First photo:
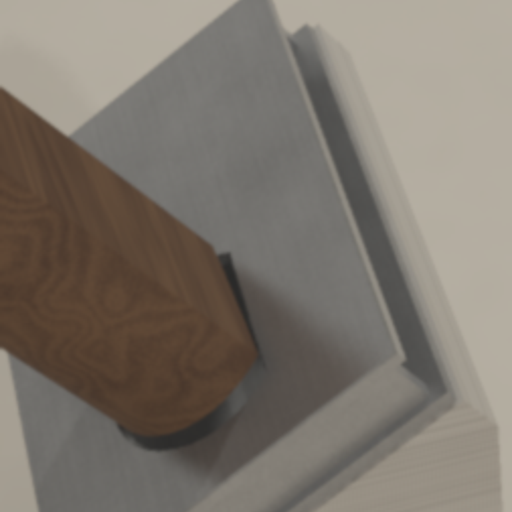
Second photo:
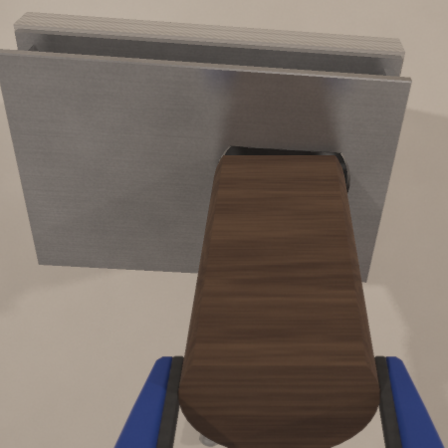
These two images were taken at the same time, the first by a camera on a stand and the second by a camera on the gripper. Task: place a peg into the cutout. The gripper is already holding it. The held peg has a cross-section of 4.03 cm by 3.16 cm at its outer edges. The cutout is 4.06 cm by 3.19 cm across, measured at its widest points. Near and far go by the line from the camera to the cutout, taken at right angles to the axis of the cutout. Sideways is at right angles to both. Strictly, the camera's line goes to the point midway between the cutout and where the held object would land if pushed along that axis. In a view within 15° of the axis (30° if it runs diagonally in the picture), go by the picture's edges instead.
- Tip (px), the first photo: [188, 337]
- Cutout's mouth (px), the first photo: [197, 349]
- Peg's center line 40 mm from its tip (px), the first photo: [34, 229]
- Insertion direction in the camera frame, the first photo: [0.50, 0.48, 0.72]
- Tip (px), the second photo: [279, 186]
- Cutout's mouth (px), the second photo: [282, 182]
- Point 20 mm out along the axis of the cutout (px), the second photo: [283, 224]
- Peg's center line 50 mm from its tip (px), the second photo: [279, 314]
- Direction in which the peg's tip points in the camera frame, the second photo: [0.00, -0.54, 0.84]
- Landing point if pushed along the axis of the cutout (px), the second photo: [279, 181]
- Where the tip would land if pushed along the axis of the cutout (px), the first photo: [198, 344]
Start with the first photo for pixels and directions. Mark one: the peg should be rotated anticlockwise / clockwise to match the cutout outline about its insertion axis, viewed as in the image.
clockwise
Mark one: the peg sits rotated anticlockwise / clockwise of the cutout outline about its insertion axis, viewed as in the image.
anticlockwise
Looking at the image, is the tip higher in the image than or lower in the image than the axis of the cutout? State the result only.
Higher
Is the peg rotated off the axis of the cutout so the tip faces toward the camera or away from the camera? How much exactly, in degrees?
0 degrees
